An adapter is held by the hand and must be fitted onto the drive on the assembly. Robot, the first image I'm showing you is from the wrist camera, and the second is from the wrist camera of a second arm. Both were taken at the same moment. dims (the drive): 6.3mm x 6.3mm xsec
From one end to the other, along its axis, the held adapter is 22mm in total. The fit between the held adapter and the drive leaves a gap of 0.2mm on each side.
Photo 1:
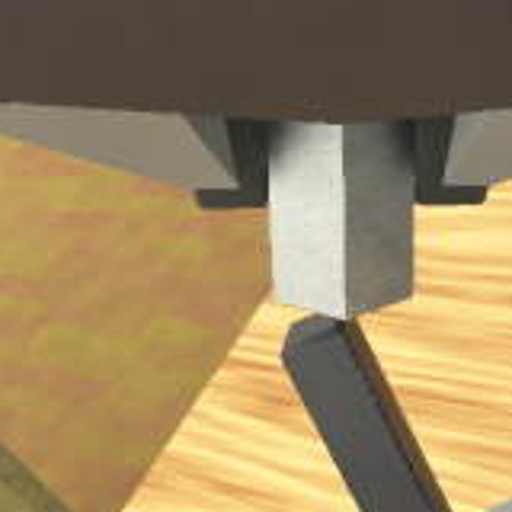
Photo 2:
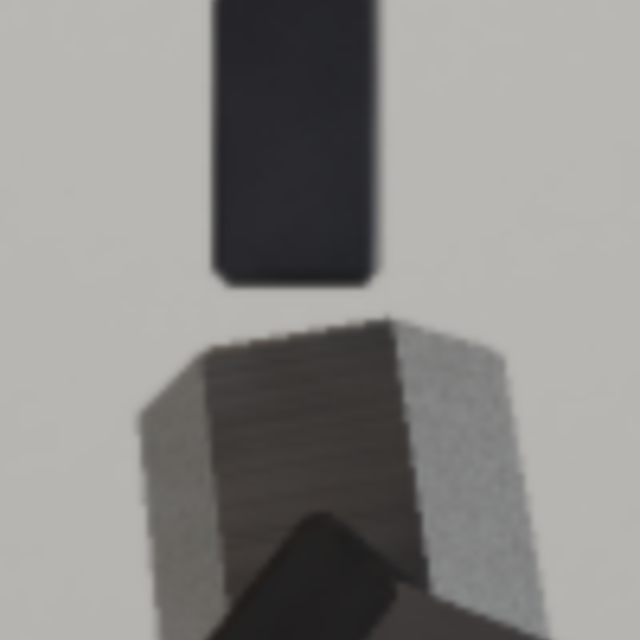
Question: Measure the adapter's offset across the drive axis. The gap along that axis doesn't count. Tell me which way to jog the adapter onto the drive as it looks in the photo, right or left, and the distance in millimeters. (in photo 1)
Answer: Left, 4 millimeters
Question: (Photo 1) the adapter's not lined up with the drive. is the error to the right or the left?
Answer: to the right
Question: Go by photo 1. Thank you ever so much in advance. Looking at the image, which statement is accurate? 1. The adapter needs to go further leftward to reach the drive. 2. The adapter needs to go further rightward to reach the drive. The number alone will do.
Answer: 1
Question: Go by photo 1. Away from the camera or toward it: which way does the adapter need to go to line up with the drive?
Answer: away
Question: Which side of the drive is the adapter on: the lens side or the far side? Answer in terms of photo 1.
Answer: the lens side
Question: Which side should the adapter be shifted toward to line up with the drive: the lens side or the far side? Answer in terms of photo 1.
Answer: the far side
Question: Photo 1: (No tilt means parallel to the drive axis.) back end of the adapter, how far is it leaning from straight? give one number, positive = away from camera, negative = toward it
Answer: -15°
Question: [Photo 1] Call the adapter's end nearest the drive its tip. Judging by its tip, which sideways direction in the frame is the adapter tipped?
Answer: Left
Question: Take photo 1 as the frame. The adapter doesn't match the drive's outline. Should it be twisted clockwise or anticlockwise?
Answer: clockwise
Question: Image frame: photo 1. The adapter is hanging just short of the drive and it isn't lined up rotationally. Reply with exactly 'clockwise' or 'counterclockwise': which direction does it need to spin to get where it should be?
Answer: clockwise
